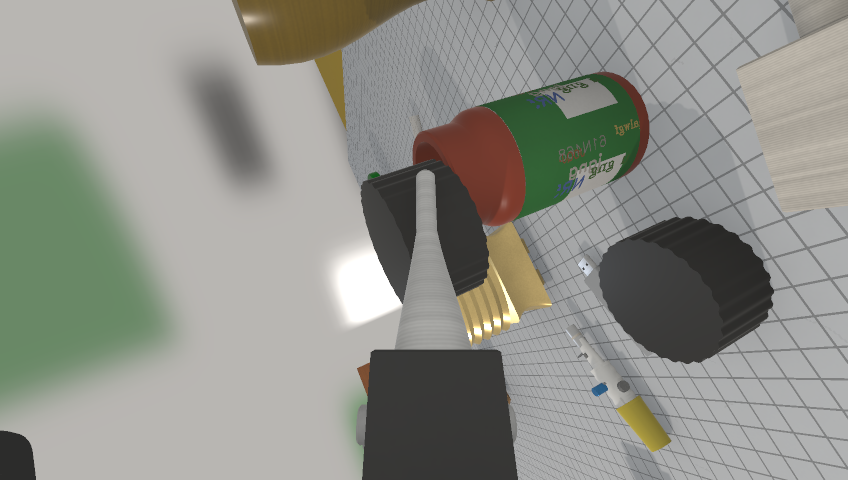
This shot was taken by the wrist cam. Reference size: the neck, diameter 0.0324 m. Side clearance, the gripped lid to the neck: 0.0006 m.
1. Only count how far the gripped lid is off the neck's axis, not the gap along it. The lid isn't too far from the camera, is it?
No, it isn't.
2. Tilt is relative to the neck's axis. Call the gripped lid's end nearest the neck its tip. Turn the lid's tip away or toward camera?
toward
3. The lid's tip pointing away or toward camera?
away
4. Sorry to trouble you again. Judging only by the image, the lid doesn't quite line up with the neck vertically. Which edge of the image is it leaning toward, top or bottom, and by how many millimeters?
Bottom, 13 mm
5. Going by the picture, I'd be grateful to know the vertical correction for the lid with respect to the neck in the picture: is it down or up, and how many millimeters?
Up, 13 mm
